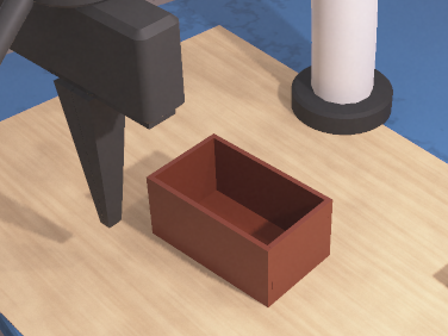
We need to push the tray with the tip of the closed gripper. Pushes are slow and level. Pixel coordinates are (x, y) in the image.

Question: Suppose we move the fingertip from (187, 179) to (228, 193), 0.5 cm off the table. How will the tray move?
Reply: It slides, and turns clockwise by about 10° (seen from above).
